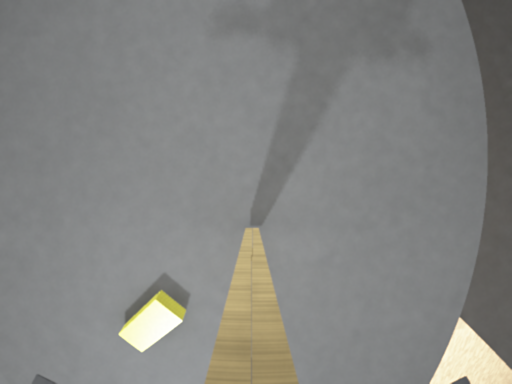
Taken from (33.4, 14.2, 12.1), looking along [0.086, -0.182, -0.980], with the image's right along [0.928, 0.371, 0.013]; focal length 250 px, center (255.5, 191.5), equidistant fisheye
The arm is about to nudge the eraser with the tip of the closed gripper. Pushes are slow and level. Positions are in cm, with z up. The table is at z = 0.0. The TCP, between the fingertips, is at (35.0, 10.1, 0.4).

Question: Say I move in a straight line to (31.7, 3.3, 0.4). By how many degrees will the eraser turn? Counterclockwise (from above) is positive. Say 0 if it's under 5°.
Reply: 0

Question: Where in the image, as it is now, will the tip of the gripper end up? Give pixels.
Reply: (161, 308)
